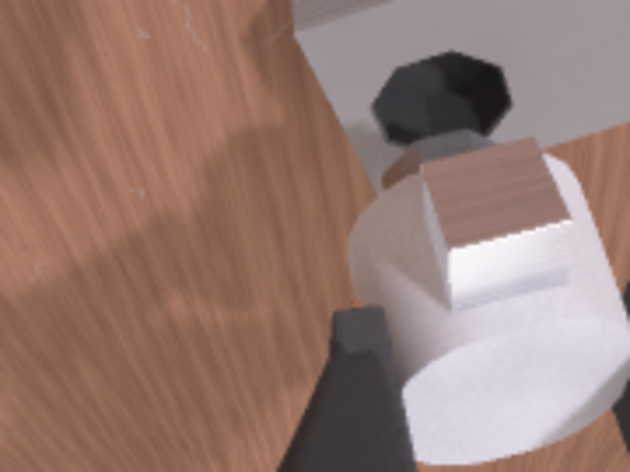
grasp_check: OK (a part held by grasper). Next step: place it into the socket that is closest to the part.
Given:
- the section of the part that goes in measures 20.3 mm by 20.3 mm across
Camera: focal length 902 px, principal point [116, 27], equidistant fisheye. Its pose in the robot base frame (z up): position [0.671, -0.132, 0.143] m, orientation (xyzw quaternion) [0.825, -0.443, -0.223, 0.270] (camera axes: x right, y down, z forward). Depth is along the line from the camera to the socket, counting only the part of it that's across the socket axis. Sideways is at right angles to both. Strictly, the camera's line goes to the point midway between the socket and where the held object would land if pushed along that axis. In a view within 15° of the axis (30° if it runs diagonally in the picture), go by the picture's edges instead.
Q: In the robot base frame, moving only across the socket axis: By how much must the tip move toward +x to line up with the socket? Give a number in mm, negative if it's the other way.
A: 2.7
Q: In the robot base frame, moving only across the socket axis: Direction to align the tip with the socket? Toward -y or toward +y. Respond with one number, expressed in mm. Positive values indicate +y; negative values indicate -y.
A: 0.9
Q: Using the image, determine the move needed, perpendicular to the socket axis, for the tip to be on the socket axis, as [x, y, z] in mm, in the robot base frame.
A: [2.7, 0.9, 0.0]
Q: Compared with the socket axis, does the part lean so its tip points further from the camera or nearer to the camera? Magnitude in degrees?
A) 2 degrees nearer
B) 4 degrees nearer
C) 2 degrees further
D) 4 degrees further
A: D
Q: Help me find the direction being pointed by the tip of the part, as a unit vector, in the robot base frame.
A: [-0.15, 0.02, -0.99]
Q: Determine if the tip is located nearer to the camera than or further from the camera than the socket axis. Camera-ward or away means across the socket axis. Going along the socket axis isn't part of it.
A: further
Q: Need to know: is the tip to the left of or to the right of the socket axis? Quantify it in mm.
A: left, 1.6 mm
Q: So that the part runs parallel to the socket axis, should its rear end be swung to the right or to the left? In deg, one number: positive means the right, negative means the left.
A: -8
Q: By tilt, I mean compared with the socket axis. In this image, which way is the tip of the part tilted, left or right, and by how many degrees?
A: Left, 8 degrees
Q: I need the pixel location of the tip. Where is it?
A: [444, 178]
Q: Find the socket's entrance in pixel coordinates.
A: [442, 106]
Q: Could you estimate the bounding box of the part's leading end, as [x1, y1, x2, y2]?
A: [384, 129, 502, 222]
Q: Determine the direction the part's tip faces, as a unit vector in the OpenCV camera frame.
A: [0.03, -0.55, 0.83]
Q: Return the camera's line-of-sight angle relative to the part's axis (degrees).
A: 47 degrees
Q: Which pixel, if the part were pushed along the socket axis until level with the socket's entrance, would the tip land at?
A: [434, 118]
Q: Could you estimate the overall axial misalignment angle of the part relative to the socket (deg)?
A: 9 degrees
